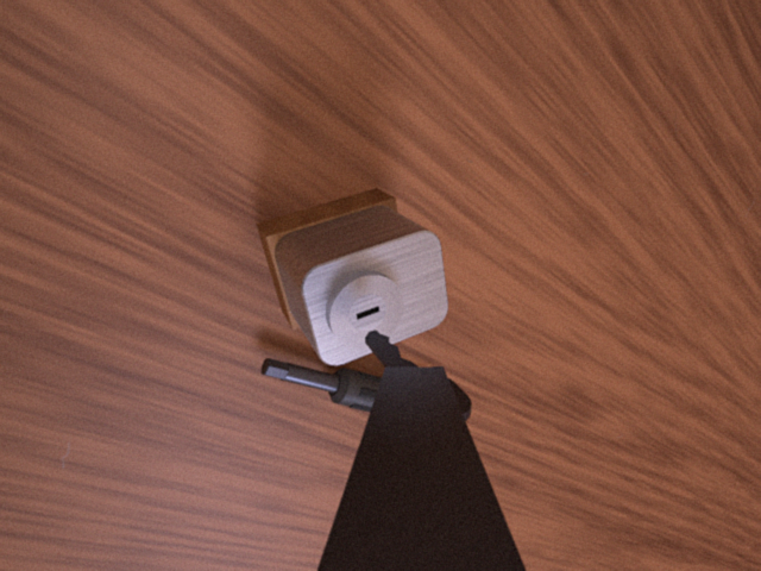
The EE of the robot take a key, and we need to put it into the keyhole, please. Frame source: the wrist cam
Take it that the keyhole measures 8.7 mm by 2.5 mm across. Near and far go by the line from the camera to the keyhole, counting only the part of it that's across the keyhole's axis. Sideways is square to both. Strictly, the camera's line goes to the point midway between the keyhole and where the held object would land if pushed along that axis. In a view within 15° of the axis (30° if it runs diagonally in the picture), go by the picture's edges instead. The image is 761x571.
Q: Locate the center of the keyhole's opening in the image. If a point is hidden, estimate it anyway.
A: [368, 312]

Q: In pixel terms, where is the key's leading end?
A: [372, 333]

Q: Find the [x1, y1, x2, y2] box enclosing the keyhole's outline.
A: [355, 305, 379, 319]

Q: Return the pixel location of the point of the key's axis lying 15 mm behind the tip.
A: [392, 355]

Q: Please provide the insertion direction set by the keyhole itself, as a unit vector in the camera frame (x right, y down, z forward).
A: [-0.41, -0.37, 0.83]

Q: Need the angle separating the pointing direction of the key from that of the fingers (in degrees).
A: 27.1

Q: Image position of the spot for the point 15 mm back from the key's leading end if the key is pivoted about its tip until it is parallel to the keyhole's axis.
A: [391, 354]

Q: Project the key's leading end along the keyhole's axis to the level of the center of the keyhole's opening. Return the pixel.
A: [361, 320]

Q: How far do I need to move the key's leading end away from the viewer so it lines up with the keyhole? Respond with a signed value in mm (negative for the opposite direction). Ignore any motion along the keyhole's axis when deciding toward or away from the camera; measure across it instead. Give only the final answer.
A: -0.4

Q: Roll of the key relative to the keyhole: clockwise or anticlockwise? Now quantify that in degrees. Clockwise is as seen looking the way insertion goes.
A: 8.5° clockwise
